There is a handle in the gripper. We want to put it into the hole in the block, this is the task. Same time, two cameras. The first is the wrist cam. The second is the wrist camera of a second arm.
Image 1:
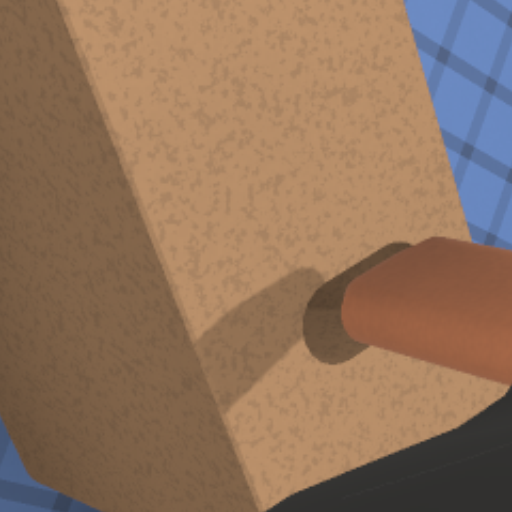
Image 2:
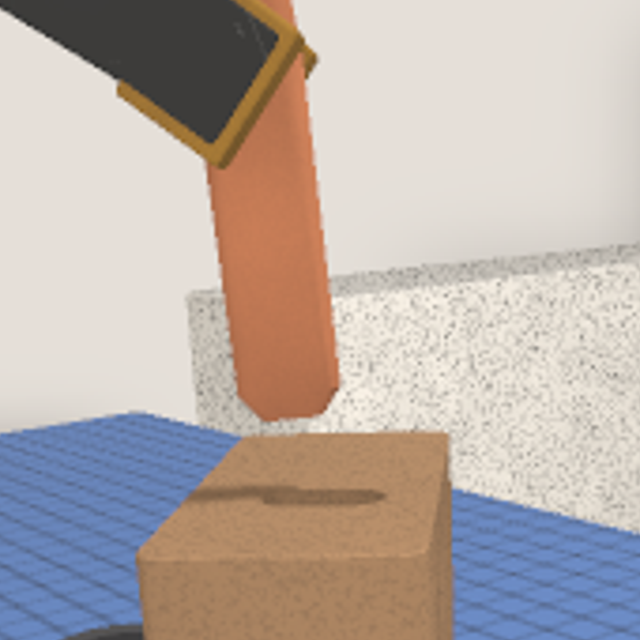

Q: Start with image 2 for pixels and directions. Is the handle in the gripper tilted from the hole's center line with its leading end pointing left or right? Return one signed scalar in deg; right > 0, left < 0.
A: 4
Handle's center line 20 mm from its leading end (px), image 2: [275, 282]
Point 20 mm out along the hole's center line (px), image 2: [315, 363]
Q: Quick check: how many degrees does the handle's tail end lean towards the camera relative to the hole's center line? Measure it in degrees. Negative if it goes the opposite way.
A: -4
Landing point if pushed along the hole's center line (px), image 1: [316, 268]
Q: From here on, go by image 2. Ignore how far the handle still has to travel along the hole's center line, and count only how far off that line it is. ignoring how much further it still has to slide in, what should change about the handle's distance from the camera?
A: make it closer
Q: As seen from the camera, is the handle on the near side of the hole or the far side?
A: far
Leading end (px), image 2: [292, 417]
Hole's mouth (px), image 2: [323, 497]
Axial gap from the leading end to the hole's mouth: 11 mm
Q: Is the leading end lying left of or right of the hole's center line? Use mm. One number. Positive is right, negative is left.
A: -4
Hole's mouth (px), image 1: [368, 302]
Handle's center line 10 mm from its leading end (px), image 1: [438, 297]
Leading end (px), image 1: [381, 283]
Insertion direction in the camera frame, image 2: [0.04, 0.94, 0.35]
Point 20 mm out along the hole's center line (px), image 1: [489, 332]
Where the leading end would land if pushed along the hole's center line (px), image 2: [297, 487]
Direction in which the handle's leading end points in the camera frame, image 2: [0.11, 0.95, 0.29]
